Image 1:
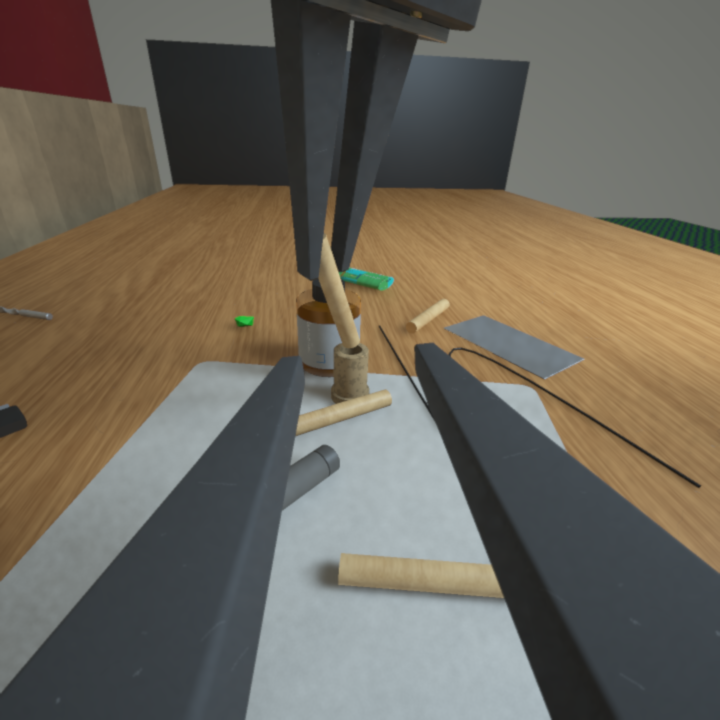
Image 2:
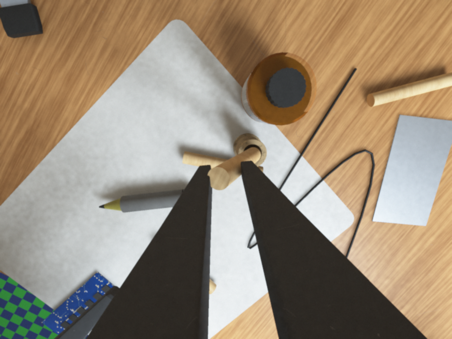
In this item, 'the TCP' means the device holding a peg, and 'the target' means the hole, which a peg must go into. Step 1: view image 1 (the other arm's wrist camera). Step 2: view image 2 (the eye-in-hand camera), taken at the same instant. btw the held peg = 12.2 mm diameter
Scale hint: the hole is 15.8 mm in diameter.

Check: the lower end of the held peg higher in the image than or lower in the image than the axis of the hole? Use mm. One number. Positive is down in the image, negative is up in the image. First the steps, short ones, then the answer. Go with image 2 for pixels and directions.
Leading end at [253, 154], hole at [252, 153]
Gap along the axis ≈ 5.7 mm
Pushed straight in, it lands at [252, 153]
Its miss has a component of 0.0 px up in the image
Scale that way ≈ 1.18 px/mm
Offset = 0.0 / 1.18 = 0.0 mm
=> 0.0
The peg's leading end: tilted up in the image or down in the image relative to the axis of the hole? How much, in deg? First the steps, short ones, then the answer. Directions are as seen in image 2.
Leading end at [253, 154]
50 mm back along its center line: [235, 167]
If it were straight, that would be at [264, 167]
The difference has a component of 0.4 px down in the image
At about 1.6 px/mm, that's 0.4 / 1.6 = 0.2 mm
Its back end leans asin(0.2 / 50) = 0° that way
=> 0°
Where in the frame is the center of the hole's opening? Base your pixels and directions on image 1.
[351, 349]
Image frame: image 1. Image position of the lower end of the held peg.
[351, 342]
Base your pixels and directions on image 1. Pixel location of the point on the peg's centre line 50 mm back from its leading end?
[330, 280]
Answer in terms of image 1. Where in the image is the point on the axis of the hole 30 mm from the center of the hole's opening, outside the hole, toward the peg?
[351, 308]
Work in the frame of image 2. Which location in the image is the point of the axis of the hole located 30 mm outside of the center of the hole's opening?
[258, 160]
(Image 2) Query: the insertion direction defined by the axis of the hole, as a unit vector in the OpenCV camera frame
[-0.03, -0.22, 0.98]
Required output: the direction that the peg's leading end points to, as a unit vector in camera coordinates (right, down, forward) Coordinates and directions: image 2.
[0.33, -0.21, 0.92]
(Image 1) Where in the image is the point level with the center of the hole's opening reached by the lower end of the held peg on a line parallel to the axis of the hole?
[351, 349]
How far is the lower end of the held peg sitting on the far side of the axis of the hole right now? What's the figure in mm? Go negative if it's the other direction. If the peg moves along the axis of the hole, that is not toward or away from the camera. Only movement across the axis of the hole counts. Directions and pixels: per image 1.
0.0
